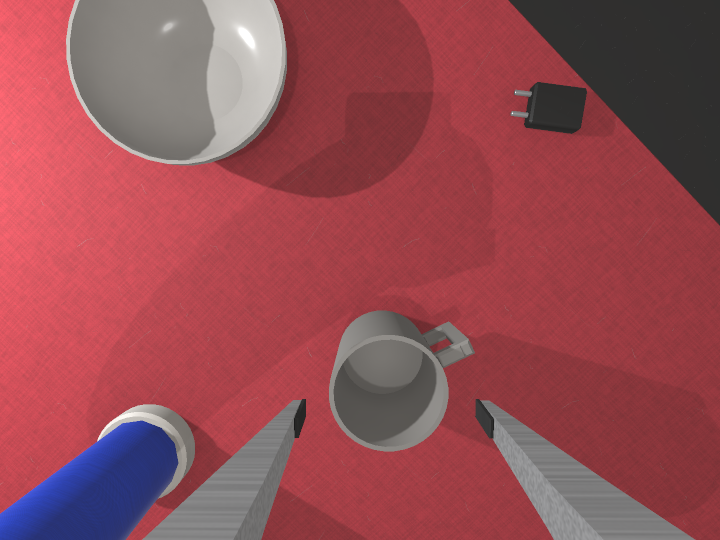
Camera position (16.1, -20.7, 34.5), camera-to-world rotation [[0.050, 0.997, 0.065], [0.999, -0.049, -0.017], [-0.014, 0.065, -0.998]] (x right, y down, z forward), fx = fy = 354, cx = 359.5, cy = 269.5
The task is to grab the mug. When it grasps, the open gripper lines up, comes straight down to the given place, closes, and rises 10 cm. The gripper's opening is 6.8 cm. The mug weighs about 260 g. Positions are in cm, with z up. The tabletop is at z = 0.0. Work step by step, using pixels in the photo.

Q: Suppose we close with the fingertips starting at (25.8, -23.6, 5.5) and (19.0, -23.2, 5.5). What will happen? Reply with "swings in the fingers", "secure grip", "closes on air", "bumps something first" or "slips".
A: Open fingertips: (335, 364) and (336, 283)
Their height above the table: 5.5 cm
Way in: a finger hits the mug at (329, 385).
Answer: bumps something first
